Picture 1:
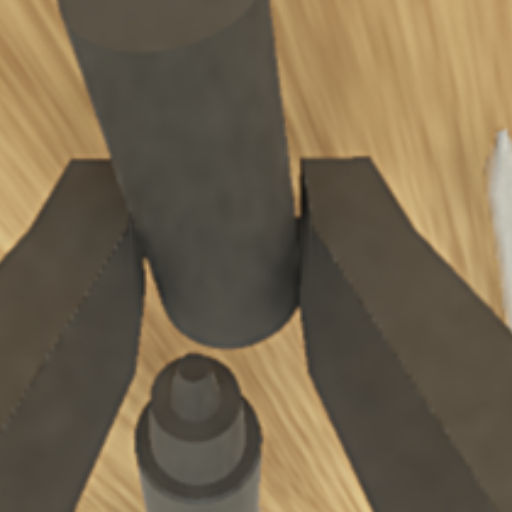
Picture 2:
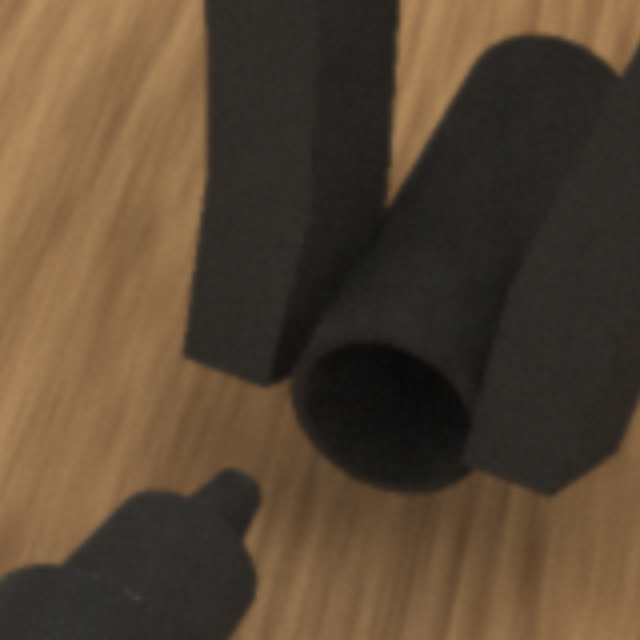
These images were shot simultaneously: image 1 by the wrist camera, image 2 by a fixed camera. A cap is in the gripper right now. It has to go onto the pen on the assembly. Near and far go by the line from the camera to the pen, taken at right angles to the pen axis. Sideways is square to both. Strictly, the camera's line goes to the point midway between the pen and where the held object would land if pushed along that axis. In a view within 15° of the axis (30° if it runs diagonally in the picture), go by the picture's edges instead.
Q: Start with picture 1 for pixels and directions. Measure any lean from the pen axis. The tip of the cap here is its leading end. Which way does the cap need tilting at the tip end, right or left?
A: Left
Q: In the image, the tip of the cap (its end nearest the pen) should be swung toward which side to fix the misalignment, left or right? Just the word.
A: left
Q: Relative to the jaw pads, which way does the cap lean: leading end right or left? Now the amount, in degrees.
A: right, 7.3 degrees
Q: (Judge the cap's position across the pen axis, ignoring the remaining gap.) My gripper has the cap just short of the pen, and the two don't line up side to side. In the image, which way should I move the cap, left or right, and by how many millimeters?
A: Left, 5.3 mm
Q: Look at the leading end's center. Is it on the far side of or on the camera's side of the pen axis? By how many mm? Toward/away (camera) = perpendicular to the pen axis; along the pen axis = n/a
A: far side, 2.2 mm
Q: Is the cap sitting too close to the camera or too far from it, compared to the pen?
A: Too far
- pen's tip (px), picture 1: (193, 366)
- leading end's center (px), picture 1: (231, 284)
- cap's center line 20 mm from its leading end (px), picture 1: (209, 188)
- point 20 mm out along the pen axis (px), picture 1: (188, 290)
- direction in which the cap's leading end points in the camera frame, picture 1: [0.15, 0.67, 0.73]
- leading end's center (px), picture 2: (386, 414)
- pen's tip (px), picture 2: (238, 490)
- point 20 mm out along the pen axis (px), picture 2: (346, 358)
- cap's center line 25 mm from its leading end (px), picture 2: (473, 252)
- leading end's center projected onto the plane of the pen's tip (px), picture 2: (293, 533)
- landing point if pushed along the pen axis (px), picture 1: (231, 351)
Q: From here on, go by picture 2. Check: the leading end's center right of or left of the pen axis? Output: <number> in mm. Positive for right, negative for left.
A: 5.8
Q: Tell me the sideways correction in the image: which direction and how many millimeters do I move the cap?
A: Left, 5.8 mm
